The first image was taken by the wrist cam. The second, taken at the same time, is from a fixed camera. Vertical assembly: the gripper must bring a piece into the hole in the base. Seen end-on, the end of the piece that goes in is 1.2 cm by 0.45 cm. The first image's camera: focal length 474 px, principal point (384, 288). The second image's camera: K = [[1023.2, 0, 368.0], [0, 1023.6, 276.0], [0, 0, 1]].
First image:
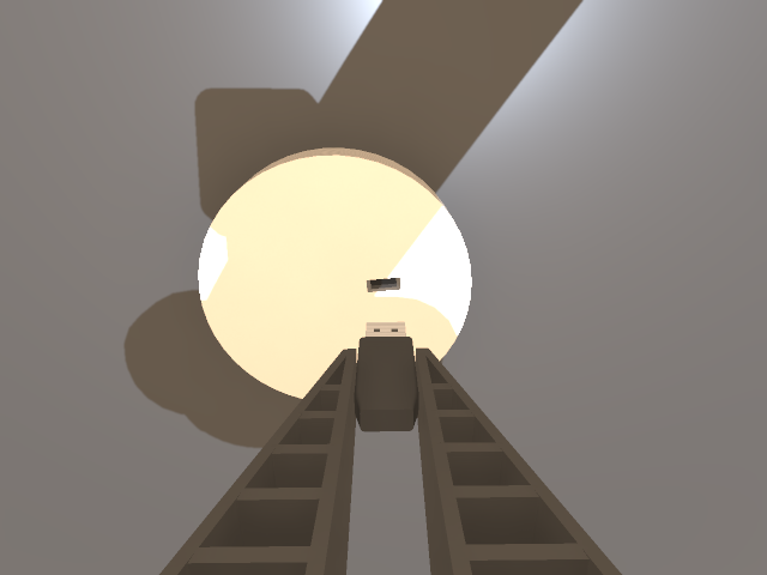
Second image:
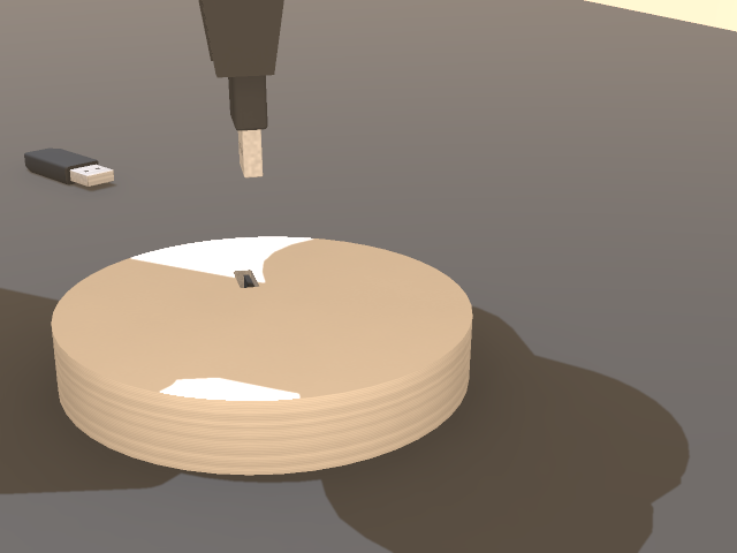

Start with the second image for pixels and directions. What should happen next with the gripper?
Tilt the piece's tail end 2 degrees to the far side, pivoting on its leading end. Twist it 4 degrees counterclockwise, as seen from its tail end. Move the piece 2 mm left. Then guide it straight in.

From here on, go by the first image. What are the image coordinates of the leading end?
(385, 328)

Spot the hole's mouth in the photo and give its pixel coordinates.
(383, 284)

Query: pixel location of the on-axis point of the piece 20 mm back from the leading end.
(386, 362)

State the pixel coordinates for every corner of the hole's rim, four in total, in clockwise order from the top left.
(366, 280), (400, 277), (401, 289), (367, 292)

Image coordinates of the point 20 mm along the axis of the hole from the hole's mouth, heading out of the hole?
(386, 309)

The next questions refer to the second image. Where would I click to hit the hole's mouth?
(245, 278)

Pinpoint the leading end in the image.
(251, 170)

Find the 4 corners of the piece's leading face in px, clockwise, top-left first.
(239, 163), (257, 162), (263, 177), (244, 178)

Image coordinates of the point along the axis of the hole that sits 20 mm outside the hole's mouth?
(243, 203)

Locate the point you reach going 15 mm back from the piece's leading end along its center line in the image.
(248, 110)

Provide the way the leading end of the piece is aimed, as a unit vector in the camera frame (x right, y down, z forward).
[0.00, 0.92, 0.40]

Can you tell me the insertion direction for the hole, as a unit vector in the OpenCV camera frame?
[-0.02, 0.93, 0.36]

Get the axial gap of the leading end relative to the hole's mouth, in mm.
29

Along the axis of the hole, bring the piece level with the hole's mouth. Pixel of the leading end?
(253, 279)

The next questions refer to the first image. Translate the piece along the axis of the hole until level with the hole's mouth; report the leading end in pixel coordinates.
(382, 289)
